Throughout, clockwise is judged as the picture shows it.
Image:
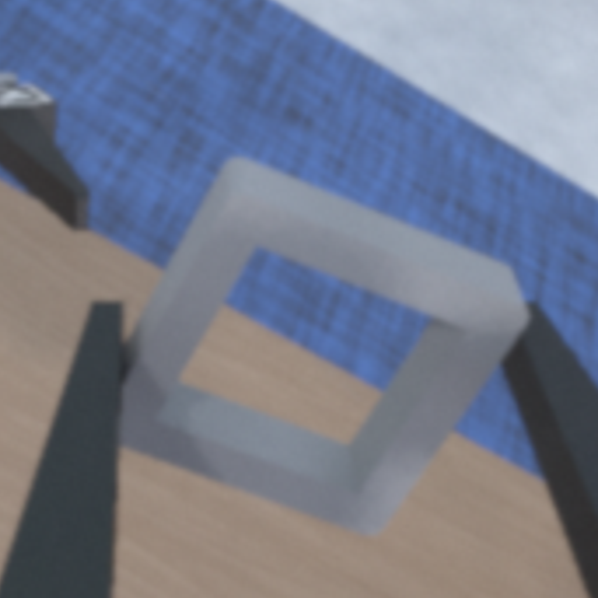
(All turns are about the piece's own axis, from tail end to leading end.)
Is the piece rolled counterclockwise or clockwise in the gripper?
clockwise

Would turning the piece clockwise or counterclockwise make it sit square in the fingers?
counterclockwise
